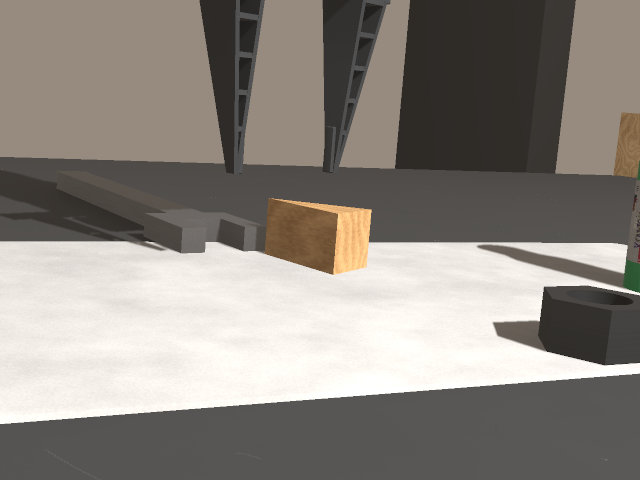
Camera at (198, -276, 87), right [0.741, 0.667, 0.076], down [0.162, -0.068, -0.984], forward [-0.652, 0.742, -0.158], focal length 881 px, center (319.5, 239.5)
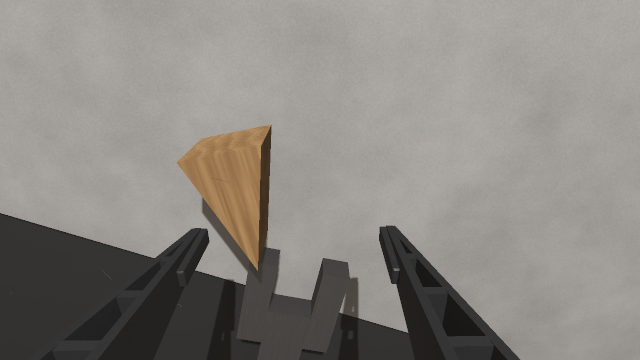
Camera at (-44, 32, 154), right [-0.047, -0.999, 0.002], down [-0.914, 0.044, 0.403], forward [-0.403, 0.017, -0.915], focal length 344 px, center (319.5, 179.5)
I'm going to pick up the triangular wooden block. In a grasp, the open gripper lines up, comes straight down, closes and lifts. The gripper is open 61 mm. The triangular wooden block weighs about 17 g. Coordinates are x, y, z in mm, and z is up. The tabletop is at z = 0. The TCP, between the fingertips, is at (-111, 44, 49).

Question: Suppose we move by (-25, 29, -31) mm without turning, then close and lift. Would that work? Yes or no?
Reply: Yes

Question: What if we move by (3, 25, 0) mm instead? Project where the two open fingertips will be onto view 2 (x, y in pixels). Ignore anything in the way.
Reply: (138, 231) and (309, 229)

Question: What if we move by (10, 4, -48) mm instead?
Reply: (226, 161) and (355, 160)

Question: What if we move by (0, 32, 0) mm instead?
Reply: (119, 238) and (288, 236)
